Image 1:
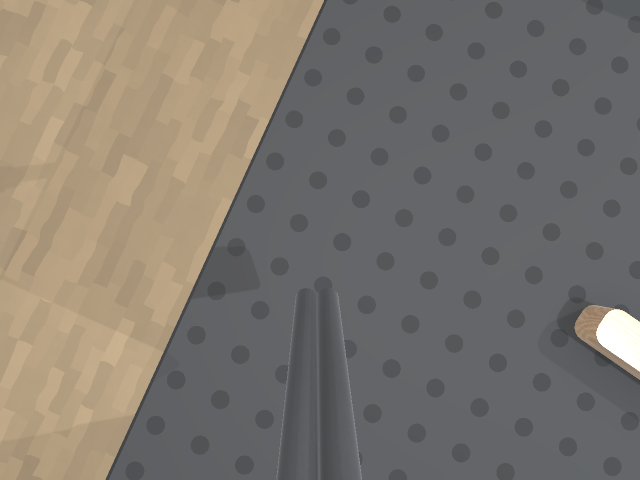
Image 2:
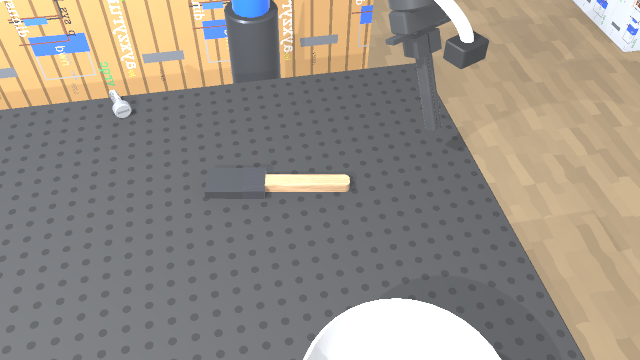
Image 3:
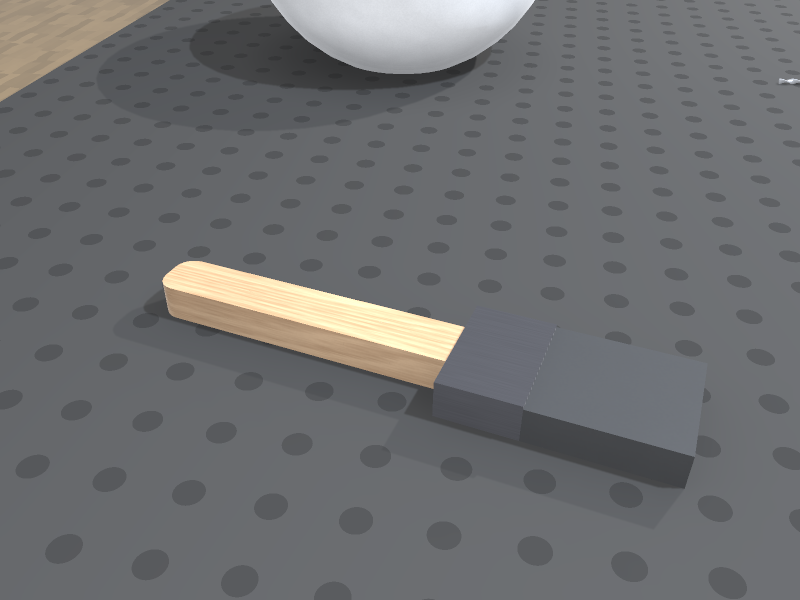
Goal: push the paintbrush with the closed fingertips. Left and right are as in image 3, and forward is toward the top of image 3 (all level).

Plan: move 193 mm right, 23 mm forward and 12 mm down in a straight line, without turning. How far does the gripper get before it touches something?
All the way
